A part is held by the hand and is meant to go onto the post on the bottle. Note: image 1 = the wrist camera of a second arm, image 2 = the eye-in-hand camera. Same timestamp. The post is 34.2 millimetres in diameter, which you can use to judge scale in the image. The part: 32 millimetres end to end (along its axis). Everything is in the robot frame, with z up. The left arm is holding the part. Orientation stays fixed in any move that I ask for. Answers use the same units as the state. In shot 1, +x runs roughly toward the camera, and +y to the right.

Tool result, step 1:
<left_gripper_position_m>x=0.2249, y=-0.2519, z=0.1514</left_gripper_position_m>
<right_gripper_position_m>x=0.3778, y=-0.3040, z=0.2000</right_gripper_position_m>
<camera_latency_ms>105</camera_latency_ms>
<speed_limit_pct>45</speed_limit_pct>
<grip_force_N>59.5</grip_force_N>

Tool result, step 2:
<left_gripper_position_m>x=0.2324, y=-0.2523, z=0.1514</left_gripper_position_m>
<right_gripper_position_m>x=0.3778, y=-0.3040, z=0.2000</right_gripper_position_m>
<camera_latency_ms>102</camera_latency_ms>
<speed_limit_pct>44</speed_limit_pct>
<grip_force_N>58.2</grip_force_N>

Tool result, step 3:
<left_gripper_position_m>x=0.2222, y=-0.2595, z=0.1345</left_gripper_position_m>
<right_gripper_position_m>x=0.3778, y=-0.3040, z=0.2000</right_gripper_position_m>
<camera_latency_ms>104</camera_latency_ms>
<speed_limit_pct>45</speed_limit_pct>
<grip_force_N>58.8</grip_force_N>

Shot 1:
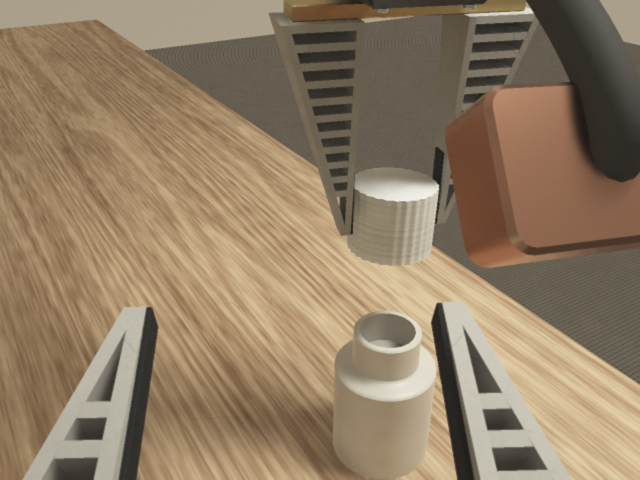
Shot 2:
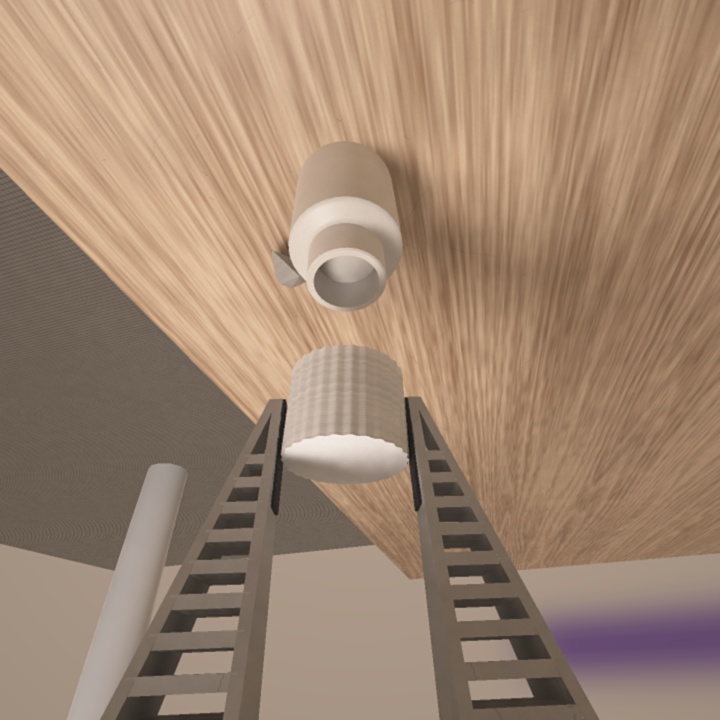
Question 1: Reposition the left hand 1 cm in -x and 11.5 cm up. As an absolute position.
x=0.2122, y=-0.2595, z=0.2495

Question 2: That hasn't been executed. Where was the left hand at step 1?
x=0.2249, y=-0.2519, z=0.1514

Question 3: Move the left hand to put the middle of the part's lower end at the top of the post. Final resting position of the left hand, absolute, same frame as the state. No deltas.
x=0.2290, y=-0.2582, z=0.0891
